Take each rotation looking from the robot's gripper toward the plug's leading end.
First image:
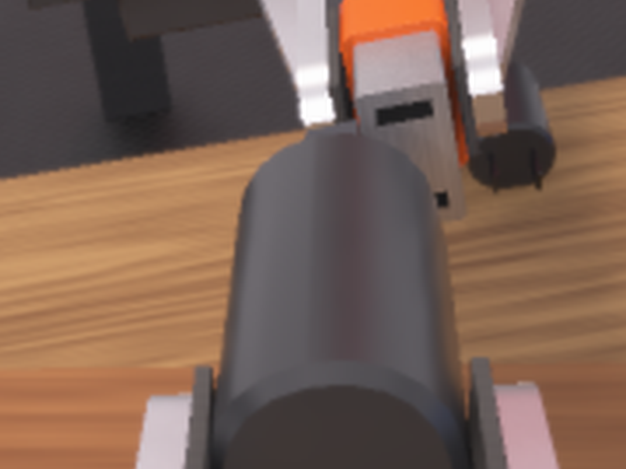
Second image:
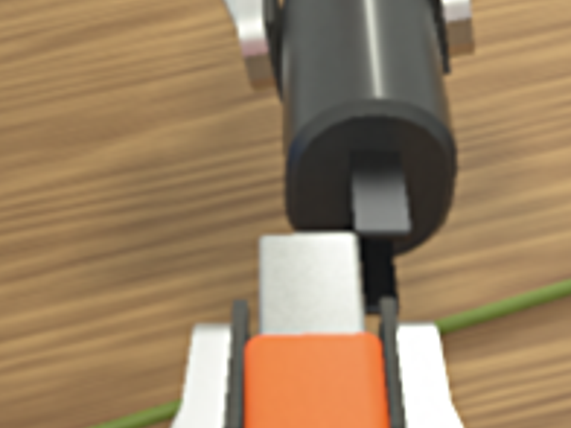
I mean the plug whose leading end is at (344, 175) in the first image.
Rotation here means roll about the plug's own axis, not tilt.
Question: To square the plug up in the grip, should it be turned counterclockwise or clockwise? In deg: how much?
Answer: 12 degrees clockwise

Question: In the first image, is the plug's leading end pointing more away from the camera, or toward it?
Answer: Away

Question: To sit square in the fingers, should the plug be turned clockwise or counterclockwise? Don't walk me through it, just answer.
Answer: Clockwise
